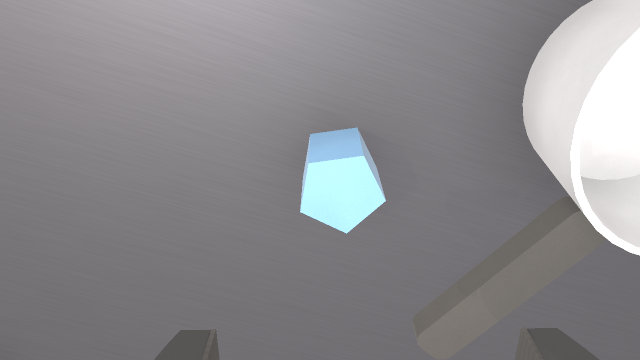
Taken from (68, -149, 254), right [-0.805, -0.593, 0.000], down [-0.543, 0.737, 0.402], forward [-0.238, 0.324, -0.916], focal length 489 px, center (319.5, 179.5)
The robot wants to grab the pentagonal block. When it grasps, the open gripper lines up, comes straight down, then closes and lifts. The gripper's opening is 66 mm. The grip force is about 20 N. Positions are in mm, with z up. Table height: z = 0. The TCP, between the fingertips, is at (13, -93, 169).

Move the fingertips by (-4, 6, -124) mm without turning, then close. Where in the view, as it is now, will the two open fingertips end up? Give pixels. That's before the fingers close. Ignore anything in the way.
(270, 167) and (414, 166)

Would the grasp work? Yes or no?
No

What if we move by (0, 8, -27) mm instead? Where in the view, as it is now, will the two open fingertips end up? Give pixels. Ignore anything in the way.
(222, 295) and (461, 294)

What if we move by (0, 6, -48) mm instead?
(237, 251) and (447, 250)
